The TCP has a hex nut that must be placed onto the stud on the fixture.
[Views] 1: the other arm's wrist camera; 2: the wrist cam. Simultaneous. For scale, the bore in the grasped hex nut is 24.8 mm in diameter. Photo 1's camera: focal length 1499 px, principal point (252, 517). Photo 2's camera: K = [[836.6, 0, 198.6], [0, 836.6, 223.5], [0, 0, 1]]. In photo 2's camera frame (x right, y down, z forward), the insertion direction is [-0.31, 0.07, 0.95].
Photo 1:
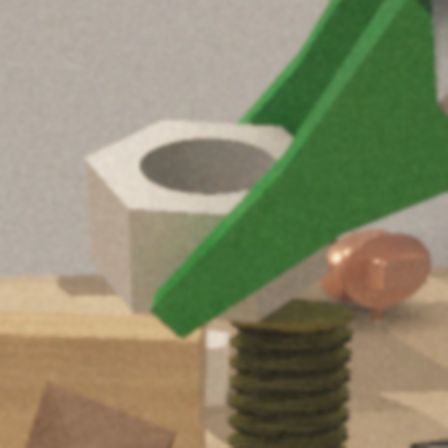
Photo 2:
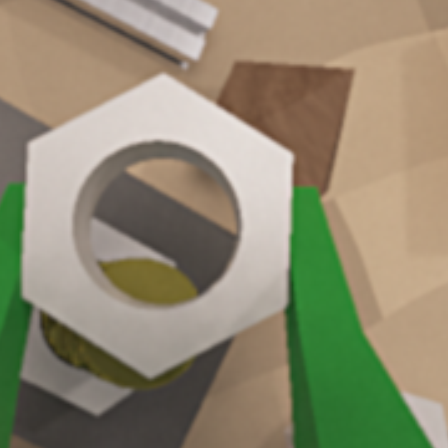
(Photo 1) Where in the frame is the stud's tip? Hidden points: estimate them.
(292, 308)
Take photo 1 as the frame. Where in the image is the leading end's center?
(208, 268)
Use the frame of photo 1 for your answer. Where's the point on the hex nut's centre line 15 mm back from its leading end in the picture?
(208, 193)
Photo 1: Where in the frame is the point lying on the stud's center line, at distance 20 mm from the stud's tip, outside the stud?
(295, 199)
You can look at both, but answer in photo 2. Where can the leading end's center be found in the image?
(163, 231)
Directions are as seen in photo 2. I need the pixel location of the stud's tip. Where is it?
(143, 323)
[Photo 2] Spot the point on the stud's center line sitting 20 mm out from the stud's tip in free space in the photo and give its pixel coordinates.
(176, 329)
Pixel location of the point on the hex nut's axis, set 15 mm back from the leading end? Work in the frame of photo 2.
(158, 226)
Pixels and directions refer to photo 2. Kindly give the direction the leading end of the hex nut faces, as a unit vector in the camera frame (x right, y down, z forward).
[0.00, 0.06, 1.00]
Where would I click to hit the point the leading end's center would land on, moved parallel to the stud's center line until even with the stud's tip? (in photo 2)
(153, 233)
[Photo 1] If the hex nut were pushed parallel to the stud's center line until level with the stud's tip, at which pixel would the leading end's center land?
(208, 304)
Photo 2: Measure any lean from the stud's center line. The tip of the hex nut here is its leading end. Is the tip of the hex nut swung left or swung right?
It's swung right.
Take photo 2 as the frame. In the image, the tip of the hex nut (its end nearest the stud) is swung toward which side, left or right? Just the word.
right
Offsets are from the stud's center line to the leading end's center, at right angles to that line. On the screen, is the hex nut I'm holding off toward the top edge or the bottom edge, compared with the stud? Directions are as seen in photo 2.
top
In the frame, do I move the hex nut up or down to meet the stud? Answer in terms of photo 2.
down
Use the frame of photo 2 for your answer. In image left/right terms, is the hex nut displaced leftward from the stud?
No
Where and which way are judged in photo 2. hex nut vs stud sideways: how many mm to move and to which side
2 mm, left
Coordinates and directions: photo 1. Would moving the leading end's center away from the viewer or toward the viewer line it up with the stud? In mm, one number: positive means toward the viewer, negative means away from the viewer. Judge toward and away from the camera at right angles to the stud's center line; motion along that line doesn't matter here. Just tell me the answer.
+3
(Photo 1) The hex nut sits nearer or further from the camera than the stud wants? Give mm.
Further, 3 mm.
